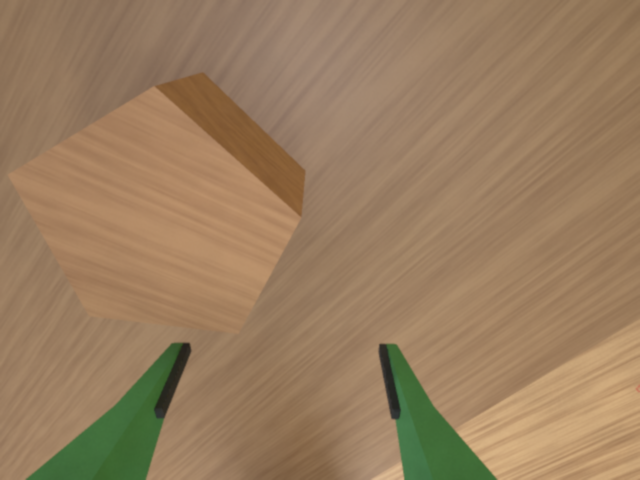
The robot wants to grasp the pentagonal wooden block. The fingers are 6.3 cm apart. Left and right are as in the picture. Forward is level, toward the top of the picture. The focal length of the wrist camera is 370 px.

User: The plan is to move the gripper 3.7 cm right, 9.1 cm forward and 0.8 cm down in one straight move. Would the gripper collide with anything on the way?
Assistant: Yes.

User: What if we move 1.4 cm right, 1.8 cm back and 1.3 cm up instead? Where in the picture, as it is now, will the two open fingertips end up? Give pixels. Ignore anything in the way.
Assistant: (230, 415) and (421, 416)

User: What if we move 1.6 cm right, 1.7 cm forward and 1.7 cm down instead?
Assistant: (242, 275) and (419, 277)

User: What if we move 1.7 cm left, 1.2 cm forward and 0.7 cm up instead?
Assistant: (120, 335) and (327, 336)

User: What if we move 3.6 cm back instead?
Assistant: (206, 416) and (371, 417)

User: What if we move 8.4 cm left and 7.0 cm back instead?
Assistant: (20, 469) and (169, 469)

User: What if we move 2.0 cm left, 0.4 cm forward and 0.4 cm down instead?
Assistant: (133, 328) and (318, 329)

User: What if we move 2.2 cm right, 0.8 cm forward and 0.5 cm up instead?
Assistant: (252, 340) and (452, 341)
